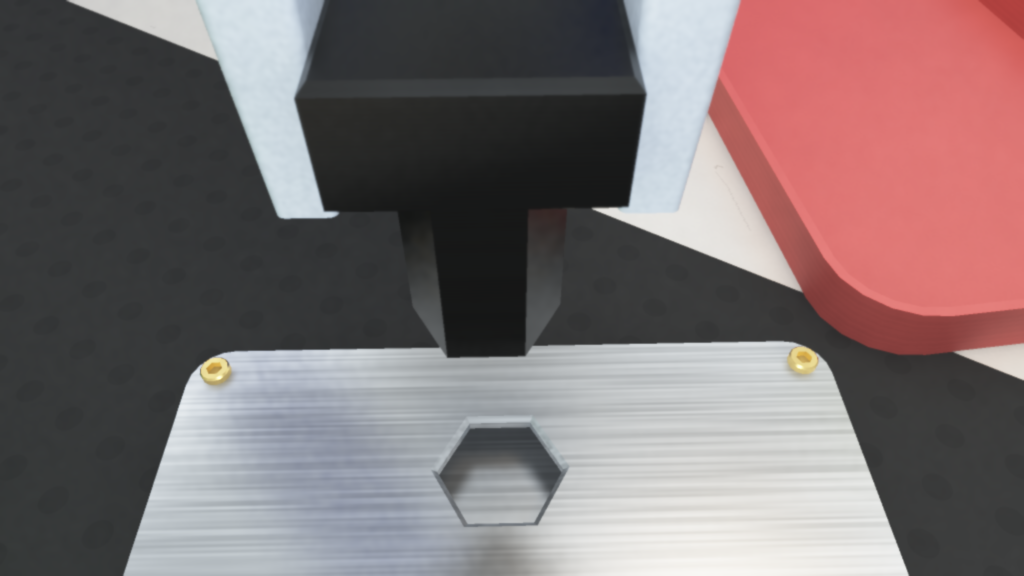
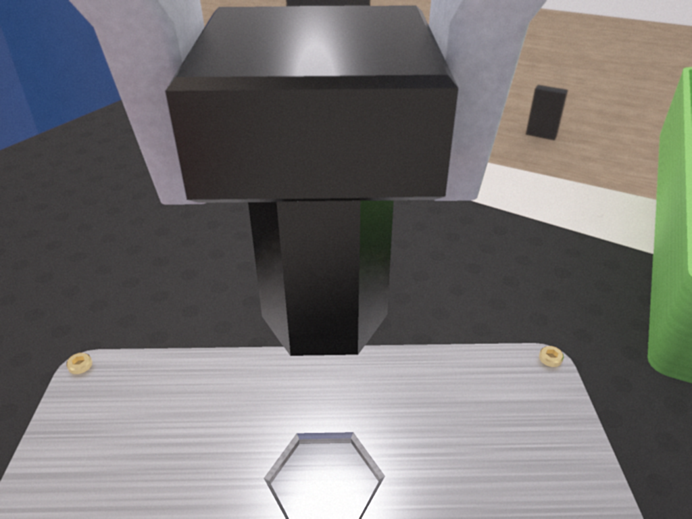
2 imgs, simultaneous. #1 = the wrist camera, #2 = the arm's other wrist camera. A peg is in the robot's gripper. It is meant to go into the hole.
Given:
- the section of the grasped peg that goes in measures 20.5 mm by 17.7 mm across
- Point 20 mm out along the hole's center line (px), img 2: [322, 418]

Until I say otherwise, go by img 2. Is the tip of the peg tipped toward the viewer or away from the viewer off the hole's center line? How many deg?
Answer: 0°
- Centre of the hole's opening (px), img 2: [324, 477]
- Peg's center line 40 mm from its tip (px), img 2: [316, 82]
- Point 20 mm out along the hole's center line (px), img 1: [498, 410]

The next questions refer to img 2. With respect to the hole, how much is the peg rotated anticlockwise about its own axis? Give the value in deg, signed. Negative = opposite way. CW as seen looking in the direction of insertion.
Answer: 0

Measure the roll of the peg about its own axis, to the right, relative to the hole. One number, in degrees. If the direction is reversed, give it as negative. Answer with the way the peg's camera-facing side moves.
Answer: 0

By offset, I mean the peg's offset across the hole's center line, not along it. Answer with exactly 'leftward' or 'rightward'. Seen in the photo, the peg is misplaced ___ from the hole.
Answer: rightward

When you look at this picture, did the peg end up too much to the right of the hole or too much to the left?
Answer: right
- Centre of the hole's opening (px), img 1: [500, 468]
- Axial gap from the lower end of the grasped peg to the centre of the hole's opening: 45.9 mm
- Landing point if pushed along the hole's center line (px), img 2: [329, 477]
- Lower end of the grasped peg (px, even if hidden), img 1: [486, 310]
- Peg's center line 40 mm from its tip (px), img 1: [475, 53]
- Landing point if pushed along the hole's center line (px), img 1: [494, 467]
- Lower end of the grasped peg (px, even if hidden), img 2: [325, 320]
